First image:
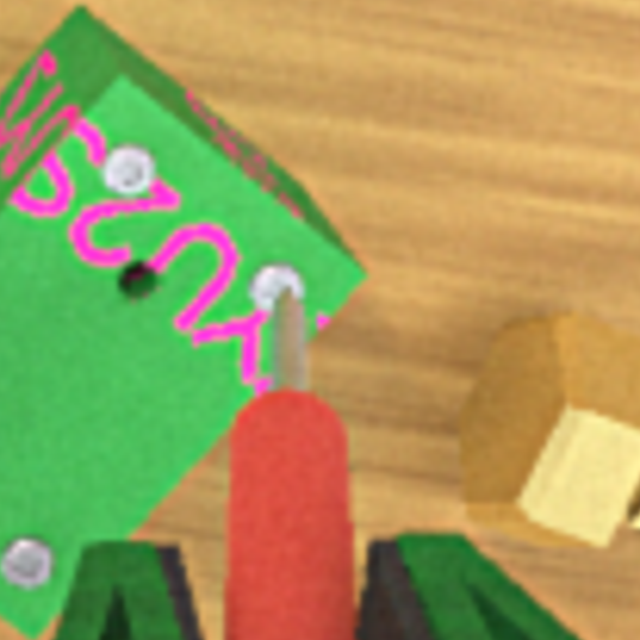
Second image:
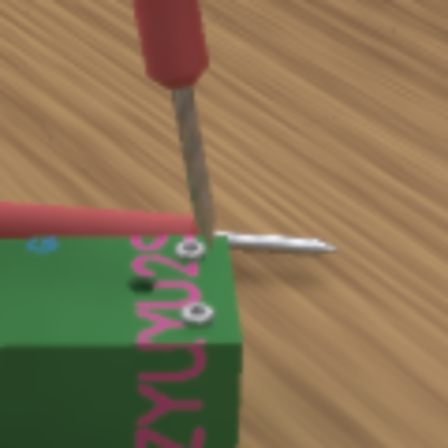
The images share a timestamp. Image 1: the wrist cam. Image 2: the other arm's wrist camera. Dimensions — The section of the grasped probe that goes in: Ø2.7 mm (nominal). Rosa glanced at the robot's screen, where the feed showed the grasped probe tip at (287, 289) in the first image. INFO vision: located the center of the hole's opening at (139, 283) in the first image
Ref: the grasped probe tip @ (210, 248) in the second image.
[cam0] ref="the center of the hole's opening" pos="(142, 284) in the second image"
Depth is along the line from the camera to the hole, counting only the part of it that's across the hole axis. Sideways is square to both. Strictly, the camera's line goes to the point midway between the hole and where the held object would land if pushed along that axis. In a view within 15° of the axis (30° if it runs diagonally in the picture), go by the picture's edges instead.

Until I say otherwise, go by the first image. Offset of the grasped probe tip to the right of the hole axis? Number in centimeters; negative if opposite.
1.00

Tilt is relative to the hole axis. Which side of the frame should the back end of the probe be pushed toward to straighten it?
Right

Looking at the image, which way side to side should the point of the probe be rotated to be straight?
Left
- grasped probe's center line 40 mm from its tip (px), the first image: (290, 574)
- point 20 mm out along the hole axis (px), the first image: (190, 391)
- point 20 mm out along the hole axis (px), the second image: (143, 150)
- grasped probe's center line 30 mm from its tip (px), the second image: (168, 18)
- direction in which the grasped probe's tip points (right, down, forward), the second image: [0.20, 0.87, 0.45]
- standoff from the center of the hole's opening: 0.88 cm
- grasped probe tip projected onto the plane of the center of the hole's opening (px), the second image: (208, 306)
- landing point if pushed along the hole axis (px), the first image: (260, 246)

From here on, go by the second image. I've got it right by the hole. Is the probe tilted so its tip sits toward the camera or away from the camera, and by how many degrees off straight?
Tip toward the camera, 8°

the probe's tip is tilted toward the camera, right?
yes
